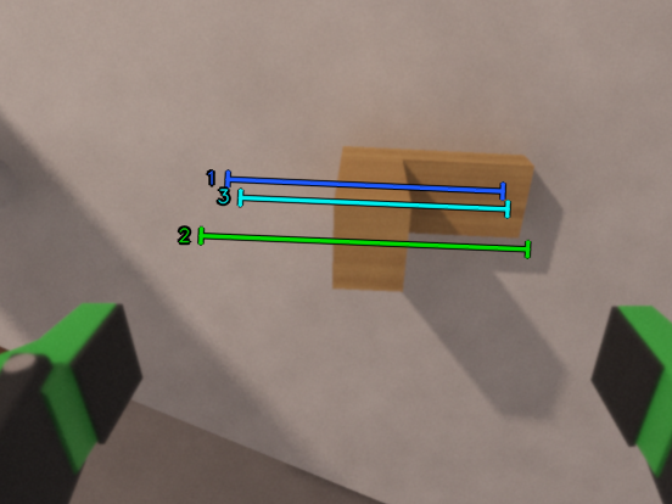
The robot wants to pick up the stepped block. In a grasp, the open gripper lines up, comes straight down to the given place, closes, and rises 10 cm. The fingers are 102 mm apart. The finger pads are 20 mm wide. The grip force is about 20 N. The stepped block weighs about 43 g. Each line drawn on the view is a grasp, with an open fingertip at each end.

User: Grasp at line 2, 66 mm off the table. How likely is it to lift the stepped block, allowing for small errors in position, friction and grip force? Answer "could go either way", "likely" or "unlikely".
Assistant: unlikely
